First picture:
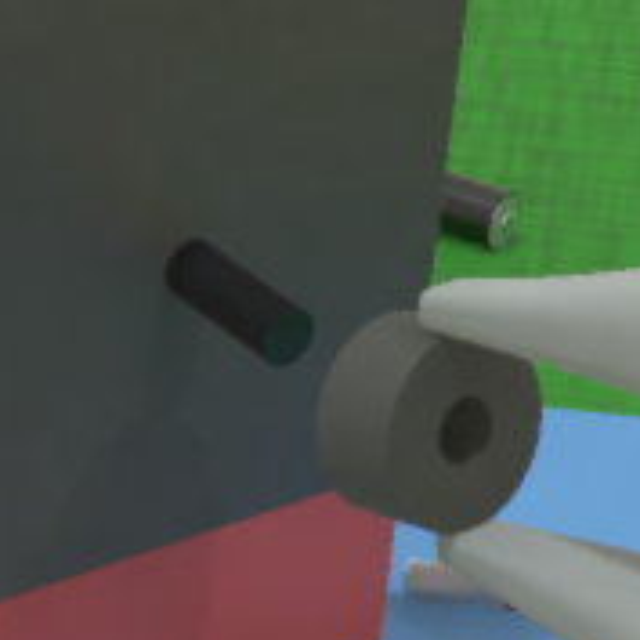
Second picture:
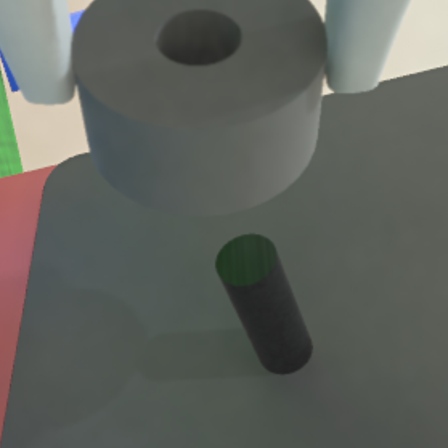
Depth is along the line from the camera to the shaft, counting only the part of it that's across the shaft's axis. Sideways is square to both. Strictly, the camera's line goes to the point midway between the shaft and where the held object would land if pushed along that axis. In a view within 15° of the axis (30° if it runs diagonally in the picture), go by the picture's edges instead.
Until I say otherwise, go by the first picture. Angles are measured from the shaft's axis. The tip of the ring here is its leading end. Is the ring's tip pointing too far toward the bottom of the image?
Yes
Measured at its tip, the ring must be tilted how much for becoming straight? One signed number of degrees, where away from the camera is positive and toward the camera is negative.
-7°
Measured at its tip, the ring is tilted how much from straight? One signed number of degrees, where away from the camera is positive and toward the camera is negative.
+7°
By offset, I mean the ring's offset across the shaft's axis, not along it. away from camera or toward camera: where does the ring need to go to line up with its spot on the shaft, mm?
away from camera, 2 mm
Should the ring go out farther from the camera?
Yes
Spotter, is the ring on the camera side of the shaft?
Yes
